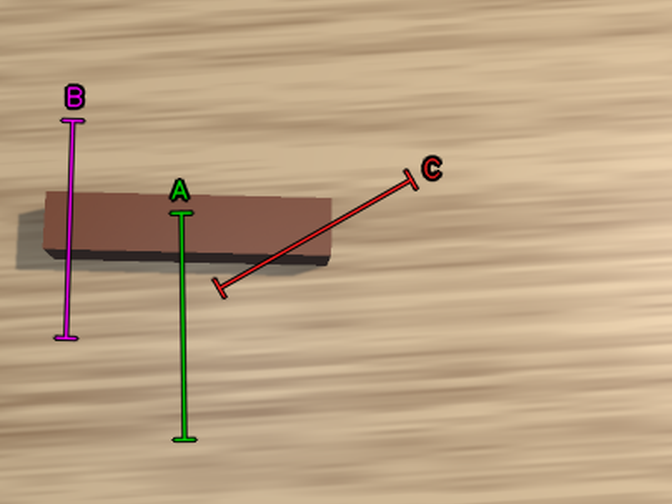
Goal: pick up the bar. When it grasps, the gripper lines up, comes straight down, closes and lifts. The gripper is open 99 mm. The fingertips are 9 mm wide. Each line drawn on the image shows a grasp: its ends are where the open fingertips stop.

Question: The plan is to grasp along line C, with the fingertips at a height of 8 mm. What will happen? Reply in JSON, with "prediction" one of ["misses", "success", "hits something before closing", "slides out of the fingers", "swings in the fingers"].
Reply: {"prediction": "slides out of the fingers"}
